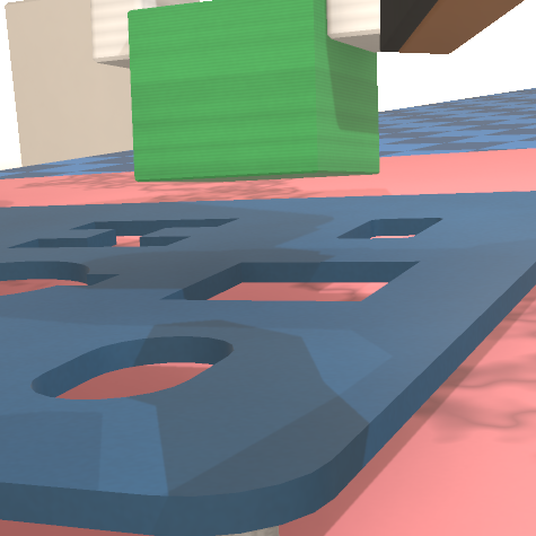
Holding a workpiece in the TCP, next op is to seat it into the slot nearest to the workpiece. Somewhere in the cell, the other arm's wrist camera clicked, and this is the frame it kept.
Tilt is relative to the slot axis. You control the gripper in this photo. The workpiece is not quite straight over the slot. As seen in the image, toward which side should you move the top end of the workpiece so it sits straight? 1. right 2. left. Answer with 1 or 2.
2
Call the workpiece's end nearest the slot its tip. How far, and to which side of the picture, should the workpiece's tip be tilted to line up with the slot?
2° to the right
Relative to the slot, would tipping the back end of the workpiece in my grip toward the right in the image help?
No
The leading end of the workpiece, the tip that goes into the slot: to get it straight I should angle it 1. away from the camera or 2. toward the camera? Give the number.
1
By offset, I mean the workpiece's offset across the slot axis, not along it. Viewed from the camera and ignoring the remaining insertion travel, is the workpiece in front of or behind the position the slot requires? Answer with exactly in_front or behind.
behind
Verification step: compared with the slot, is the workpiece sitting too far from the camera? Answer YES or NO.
YES
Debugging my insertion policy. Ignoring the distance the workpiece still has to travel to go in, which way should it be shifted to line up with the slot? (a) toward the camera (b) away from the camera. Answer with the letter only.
a
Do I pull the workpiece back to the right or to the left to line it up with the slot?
right
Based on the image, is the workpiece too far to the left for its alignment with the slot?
Yes
